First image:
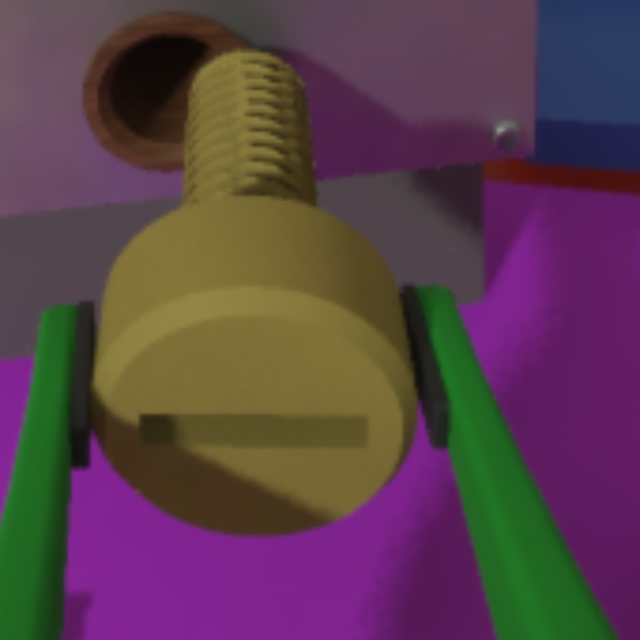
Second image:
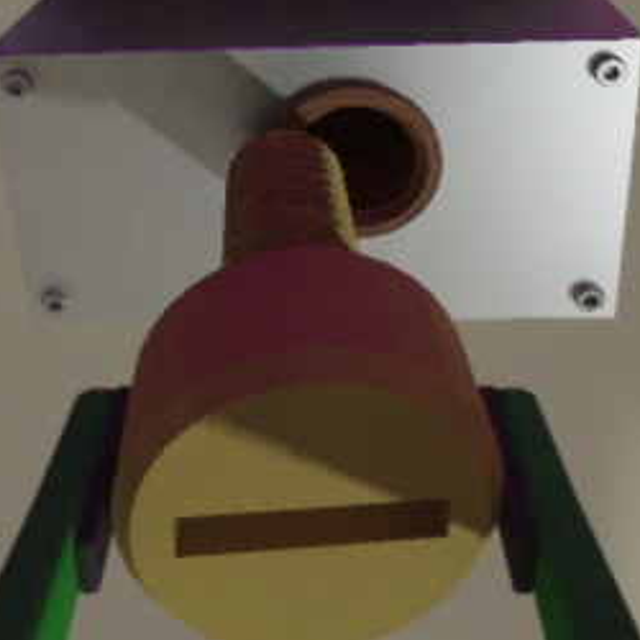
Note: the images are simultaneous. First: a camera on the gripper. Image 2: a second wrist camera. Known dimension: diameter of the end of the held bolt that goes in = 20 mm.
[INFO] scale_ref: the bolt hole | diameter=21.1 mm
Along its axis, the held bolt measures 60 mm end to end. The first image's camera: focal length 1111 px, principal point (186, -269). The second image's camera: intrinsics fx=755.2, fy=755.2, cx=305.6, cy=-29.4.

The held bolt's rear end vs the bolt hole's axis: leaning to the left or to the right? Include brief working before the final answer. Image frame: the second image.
Tip at (283, 179)
50 mm back along its center line: (305, 438)
If it were straight, that would be at (252, 449)
The difference has a component of 52.5 px to the right
At about 9.41 px/mm, that's 52.5 / 9.41 = 5.6 mm
Its rear end leans asin(5.6 / 50) = 6° that way, so its tip points to the left
Answer: Right

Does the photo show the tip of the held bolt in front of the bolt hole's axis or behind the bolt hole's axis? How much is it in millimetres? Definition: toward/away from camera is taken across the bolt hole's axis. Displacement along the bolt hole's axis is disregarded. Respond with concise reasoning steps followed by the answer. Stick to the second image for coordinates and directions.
The second image: tip at (283, 179), bolt hole at (355, 166)
The first image: tip at (247, 98), bolt hole at (172, 97)
Let g be the gap along the axis, d the offset away from the second image's camera, and s the offset to the right in the second image
s ≈ -12.2 mm
In the second image it looks 1.7 mm out along the axis: 0.54 g + 0.84 d + 0.07 s = 1.7
In the first image it looks 1.5 mm out along the axis: 0.58 g - 0.81 d - 0.06 s = 1.5
Solving: g = 2.9 mm, d = 1.2 mm
Answer: Behind, 1.2 mm

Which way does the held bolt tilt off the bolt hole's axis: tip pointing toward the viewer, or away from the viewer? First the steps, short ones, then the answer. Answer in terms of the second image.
If it were straight, the held bolt would be seen about 34° from end-on
It's seen about 32° from end-on
Its rear end leans 34 - 32 = 2° toward the viewer, so its tip points away from the viewer
Answer: Away

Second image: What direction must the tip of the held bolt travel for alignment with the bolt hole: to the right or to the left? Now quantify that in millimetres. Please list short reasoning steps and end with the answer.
Tip at (283, 179), bolt hole at (355, 166)
Gap along the axis ≈ 3.0 mm
Pushed straight in, it lands at (284, 169)
Its miss has a component of 70.6 px to the left
Scale that way ≈ 5.8 px/mm
Offset = 70.6 / 5.8 = 12.2 mm
Answer: Right, 12.2 mm
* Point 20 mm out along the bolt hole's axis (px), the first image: (180, 178)
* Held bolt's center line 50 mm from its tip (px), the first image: (252, 358)
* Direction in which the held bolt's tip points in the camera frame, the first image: [0.04, -0.32, 0.95]
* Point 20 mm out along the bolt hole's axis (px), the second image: (358, 242)
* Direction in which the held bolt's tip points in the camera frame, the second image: [-0.07, -0.29, 0.96]
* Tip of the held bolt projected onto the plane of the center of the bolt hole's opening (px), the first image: (245, 87)

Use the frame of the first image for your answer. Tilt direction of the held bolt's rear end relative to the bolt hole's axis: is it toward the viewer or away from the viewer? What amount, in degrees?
Away, 1°
